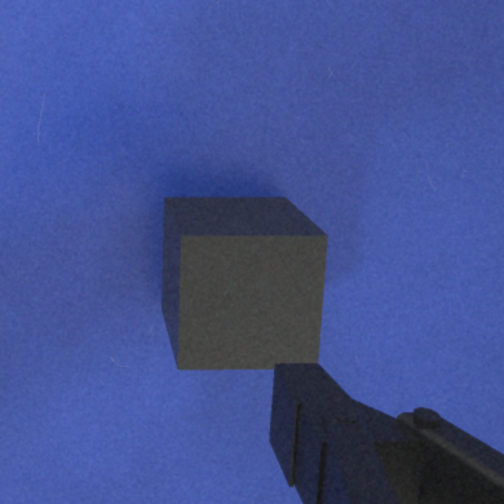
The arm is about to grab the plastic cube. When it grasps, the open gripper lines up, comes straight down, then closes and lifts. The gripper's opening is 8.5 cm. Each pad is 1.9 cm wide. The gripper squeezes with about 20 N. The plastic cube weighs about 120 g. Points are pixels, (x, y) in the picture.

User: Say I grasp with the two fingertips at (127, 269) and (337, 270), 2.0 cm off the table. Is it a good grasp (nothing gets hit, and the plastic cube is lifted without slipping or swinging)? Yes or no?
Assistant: Yes
